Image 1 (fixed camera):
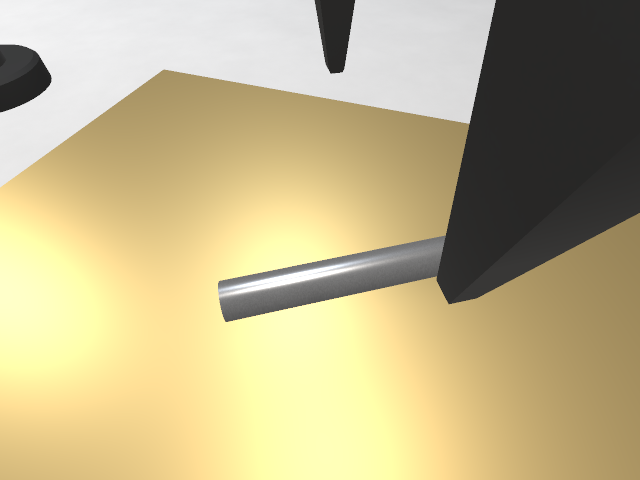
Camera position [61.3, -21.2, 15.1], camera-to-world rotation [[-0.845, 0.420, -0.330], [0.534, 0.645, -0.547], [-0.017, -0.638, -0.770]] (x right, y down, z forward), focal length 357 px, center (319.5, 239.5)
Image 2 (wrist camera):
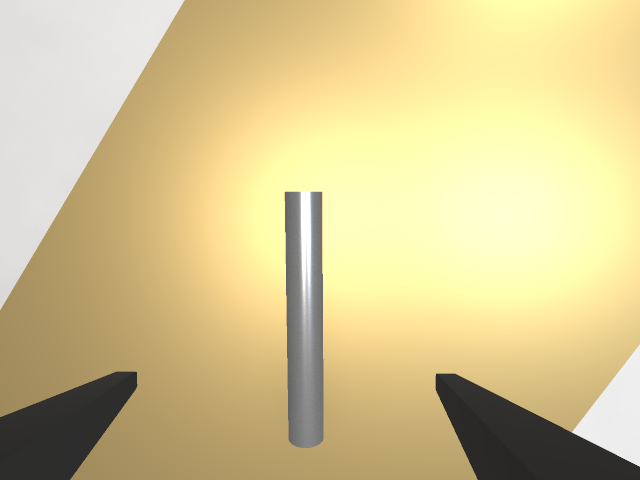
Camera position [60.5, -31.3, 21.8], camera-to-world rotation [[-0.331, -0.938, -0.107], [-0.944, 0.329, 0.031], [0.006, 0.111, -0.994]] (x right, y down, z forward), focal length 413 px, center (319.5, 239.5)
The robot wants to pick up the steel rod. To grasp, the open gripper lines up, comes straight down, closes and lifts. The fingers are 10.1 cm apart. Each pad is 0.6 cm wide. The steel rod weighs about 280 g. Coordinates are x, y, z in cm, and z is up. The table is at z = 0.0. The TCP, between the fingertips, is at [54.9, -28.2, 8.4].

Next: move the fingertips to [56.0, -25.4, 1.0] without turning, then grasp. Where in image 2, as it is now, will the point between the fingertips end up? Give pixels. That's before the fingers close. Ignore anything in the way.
[238, 314]

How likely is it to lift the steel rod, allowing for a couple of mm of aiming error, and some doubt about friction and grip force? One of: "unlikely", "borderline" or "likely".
borderline

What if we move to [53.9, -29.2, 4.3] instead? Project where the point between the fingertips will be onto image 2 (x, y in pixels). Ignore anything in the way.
[322, 352]

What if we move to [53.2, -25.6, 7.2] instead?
[237, 430]

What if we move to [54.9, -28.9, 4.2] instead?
[307, 332]

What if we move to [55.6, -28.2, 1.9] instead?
[291, 308]
